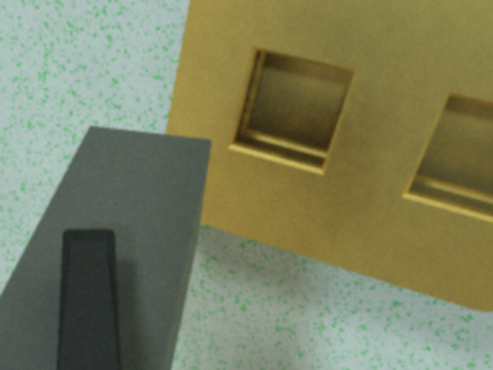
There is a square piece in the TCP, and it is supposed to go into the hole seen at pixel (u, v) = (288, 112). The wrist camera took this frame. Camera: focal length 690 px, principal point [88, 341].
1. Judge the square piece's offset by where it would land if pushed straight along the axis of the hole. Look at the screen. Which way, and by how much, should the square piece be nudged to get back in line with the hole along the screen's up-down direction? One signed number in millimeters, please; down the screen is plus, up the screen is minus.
-3.0 mm
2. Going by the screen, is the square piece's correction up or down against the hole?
The correction is up on the screen.
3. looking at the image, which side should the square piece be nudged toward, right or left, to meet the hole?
right
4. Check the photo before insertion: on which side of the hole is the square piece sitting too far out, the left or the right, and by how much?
The left, 17.7 mm
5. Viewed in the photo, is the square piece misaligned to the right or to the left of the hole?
Left
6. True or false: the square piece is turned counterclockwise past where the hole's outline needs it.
True
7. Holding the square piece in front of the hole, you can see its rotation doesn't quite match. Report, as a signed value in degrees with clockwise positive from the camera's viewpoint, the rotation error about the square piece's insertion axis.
-4 degrees
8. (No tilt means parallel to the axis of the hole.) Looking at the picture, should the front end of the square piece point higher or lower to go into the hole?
lower
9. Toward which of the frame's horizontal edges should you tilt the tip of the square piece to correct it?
Toward the bottom edge
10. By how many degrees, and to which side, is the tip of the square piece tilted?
13° to the left
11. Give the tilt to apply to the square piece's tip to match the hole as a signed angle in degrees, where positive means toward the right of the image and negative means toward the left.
+13°
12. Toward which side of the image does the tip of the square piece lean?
Left
